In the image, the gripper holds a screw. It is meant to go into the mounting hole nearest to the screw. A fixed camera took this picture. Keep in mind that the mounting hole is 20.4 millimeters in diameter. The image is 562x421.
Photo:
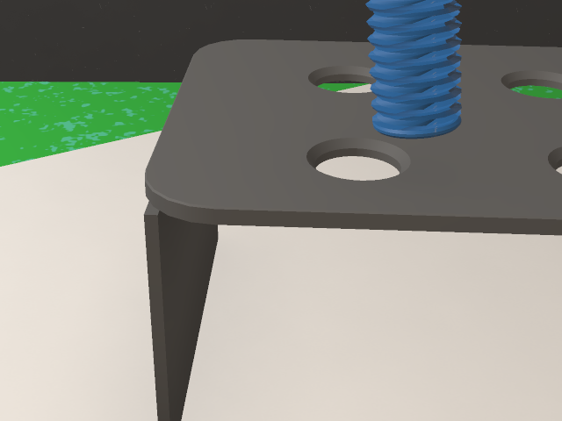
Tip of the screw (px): (416, 125)
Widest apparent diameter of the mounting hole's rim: 87 px
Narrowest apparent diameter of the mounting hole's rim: 35 px
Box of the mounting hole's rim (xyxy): [315, 140, 401, 176]
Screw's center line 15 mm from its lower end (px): (414, 58)
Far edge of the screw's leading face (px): (416, 113)
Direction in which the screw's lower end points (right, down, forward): [0.09, 0.91, 0.40]
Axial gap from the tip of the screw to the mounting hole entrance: 1.16 cm
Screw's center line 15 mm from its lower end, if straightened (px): (423, 59)
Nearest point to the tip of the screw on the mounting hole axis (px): (361, 111)
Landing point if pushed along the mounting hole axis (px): (412, 173)
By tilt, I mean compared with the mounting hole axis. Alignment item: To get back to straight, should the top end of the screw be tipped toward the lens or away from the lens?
The top end should be tipped 3° toward the lens.
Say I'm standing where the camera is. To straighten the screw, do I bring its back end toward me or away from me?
Toward
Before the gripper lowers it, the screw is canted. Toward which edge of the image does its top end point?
Left
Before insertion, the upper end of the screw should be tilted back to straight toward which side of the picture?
Right
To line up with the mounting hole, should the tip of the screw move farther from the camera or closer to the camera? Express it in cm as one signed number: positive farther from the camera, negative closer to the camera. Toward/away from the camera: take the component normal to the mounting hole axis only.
0.63
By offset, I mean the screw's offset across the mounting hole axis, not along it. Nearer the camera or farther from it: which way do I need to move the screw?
Farther from it.
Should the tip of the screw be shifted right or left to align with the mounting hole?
Left
